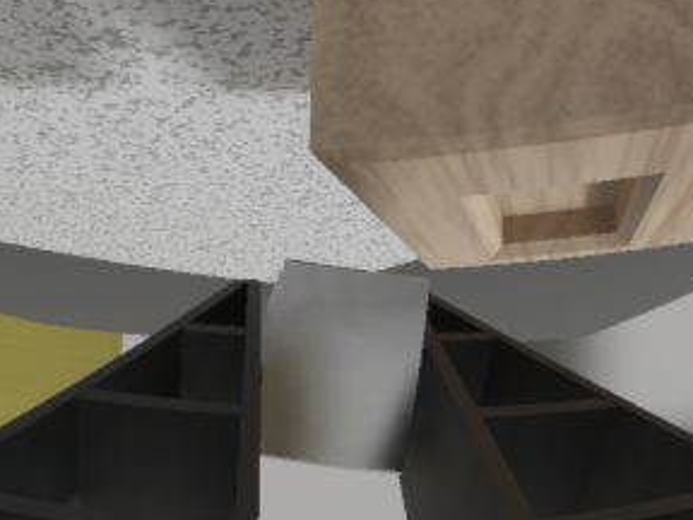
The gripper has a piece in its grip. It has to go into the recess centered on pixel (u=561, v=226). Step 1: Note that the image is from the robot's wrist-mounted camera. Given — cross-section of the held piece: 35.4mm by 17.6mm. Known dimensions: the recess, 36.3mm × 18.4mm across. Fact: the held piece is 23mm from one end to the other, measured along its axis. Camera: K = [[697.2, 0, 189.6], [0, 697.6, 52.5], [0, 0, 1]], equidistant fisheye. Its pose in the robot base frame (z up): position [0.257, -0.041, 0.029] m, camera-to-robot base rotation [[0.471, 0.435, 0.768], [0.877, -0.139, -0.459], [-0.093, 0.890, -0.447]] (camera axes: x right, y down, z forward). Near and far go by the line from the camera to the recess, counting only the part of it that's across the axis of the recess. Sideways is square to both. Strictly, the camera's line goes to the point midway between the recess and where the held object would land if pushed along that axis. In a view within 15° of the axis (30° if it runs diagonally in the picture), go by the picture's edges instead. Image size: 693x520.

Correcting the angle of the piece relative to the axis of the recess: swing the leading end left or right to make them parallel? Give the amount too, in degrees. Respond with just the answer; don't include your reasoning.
5.5° left

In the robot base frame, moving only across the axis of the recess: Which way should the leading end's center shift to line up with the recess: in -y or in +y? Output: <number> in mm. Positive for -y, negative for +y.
-31.6

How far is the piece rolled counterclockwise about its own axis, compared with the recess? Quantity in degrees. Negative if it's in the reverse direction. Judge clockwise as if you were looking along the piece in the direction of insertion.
-24.8

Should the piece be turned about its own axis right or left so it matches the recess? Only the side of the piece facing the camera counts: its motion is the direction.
left

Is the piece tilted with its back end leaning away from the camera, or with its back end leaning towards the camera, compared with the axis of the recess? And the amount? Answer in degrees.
2.7° towards

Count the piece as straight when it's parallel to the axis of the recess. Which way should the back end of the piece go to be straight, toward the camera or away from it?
Away from the camera, by 2.7°.
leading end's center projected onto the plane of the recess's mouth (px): (338, 246)
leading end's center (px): (336, 290)
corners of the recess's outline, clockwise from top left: (480, 199), (645, 180), (617, 245), (502, 256)

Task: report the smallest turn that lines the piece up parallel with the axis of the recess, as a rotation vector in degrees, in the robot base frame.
[-5, 3, 0]
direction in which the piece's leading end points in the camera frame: [0.20, -0.87, 0.45]

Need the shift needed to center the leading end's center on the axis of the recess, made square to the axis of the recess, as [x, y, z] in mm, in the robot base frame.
[-1.9, 31.6, 0.0]
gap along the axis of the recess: 6.4 mm

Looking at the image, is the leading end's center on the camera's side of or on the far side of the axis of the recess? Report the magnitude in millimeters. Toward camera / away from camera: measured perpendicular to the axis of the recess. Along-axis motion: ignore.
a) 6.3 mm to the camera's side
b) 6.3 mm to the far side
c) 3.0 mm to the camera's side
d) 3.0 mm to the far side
b

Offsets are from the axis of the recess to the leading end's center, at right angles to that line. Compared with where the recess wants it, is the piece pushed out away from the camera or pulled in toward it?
Pushed out

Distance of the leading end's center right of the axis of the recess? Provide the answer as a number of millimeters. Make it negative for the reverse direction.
-31.1

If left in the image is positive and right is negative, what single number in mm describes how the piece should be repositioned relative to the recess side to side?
-31.1 mm
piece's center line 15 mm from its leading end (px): (319, 394)
